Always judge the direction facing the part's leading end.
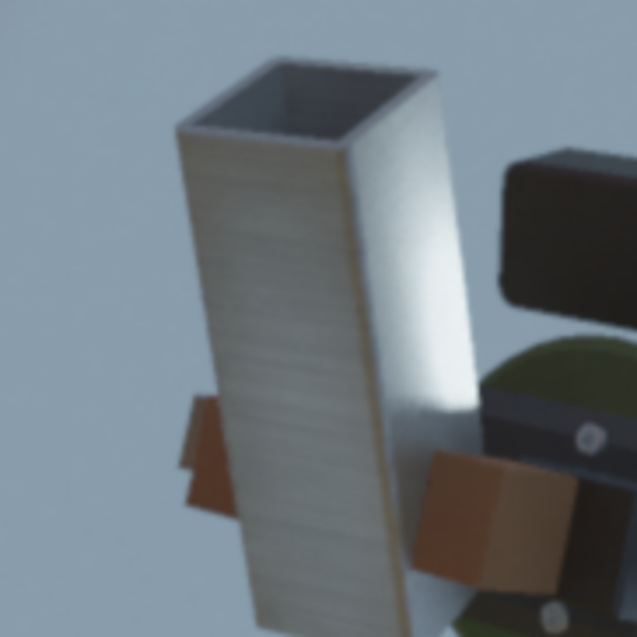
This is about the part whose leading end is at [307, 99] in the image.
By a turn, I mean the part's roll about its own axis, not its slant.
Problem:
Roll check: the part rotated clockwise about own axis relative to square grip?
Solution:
No
